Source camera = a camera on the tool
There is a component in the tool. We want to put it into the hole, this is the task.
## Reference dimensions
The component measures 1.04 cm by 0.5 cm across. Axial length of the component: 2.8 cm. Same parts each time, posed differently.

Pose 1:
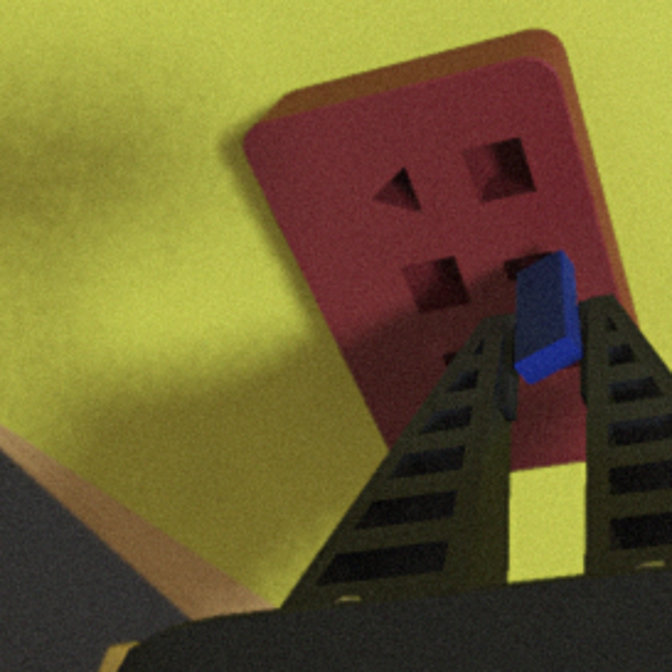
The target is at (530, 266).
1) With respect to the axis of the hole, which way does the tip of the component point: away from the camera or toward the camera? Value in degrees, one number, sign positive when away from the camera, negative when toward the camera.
2
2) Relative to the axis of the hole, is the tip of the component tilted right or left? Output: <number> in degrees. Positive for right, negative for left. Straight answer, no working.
-5

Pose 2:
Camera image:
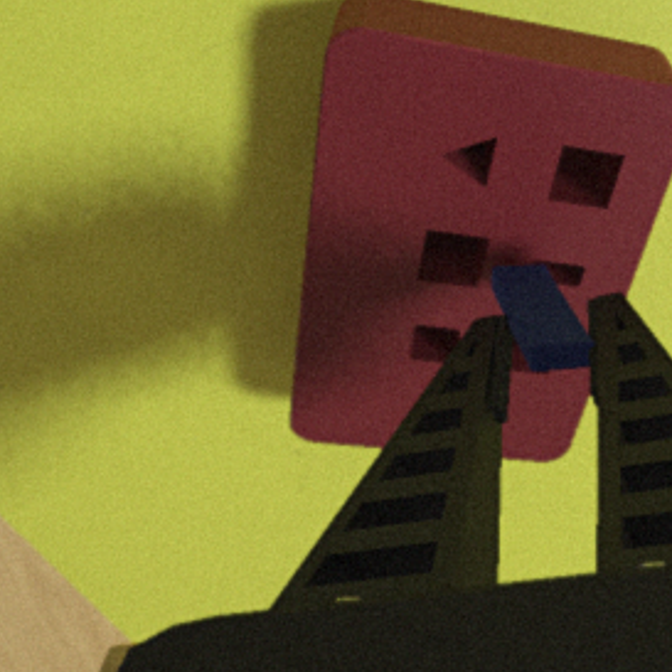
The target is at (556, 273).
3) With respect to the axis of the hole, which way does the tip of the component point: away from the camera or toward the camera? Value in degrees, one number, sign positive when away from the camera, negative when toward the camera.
8
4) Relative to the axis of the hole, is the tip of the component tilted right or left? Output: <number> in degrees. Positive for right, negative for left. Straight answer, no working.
-12

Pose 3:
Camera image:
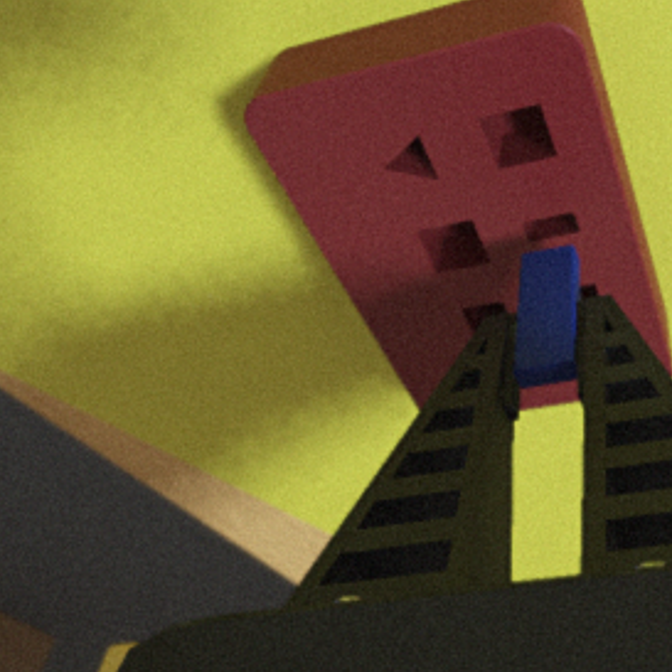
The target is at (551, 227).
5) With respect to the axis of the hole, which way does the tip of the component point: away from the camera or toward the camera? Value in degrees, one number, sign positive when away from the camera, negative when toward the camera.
0
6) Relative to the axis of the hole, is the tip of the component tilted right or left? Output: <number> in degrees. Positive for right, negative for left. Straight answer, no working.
0

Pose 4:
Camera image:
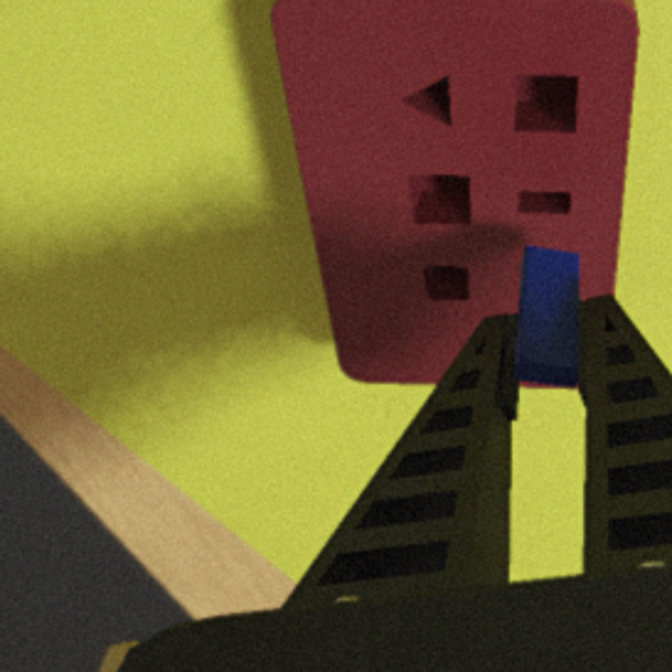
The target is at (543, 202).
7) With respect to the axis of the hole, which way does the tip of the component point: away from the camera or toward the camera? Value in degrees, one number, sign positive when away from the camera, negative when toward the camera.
-3
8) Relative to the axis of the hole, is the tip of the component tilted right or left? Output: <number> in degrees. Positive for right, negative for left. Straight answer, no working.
0

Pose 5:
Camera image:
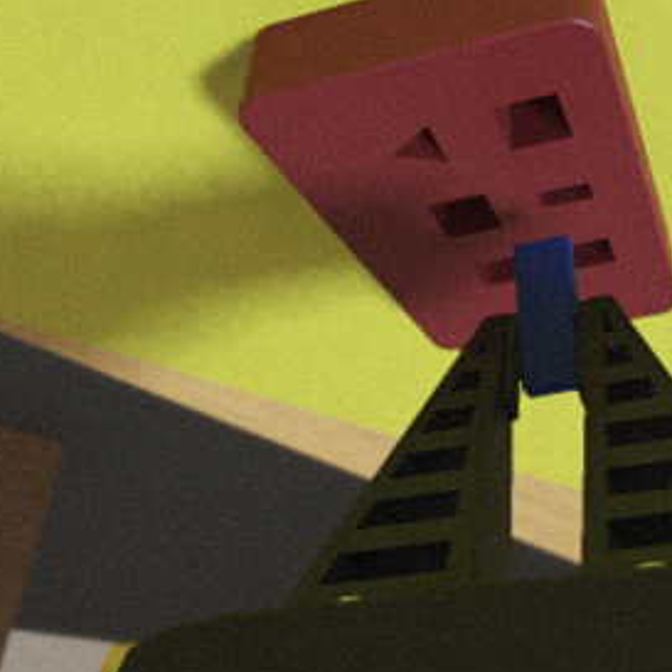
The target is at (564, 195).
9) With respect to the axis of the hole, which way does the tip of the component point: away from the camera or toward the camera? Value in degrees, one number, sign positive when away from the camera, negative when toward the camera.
-1
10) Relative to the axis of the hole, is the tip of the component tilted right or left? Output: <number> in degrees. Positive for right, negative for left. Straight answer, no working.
-1

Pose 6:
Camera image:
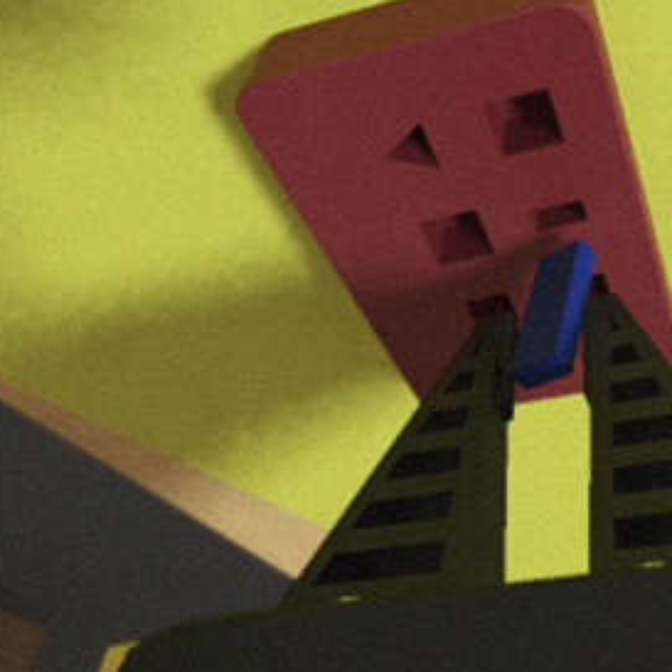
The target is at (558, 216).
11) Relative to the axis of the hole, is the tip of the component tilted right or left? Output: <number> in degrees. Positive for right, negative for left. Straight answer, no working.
11

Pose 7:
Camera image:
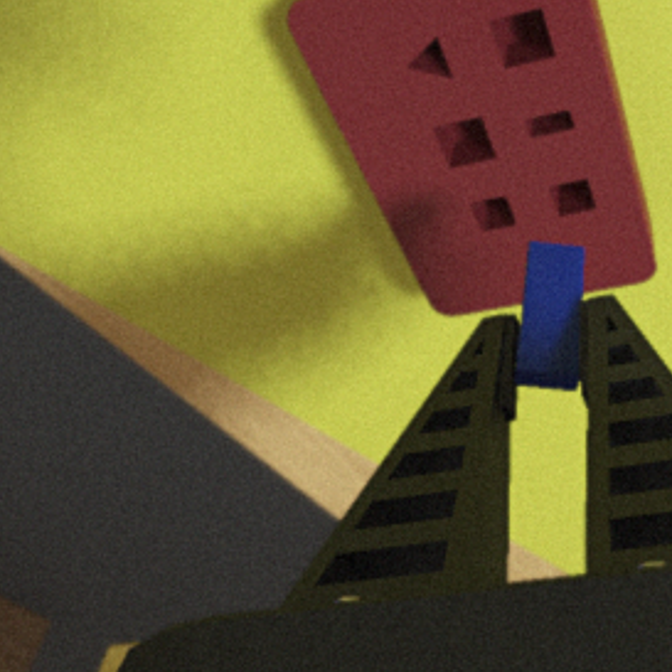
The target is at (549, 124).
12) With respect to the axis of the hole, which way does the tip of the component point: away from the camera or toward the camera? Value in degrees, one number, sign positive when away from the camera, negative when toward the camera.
-7
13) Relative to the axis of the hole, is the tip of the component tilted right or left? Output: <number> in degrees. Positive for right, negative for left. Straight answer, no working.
2

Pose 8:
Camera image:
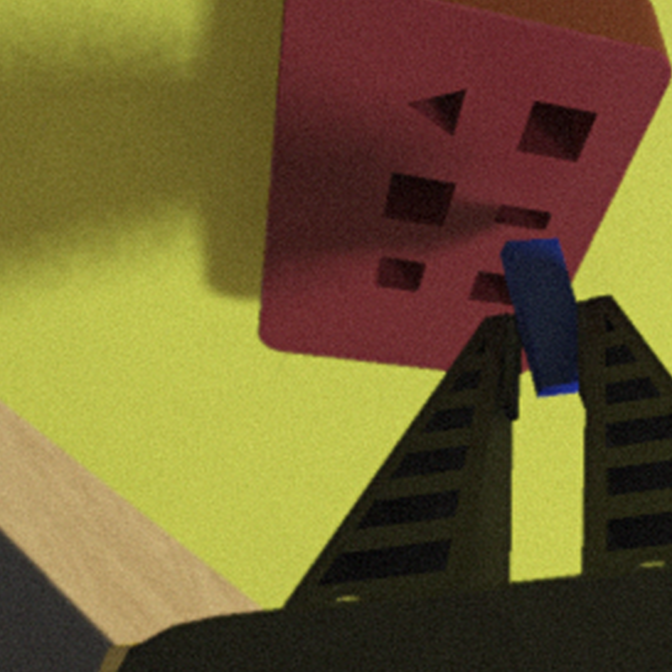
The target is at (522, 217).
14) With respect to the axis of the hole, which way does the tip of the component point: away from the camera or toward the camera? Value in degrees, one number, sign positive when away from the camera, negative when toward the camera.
-14
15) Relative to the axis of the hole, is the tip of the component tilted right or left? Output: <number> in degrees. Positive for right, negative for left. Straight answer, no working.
-10
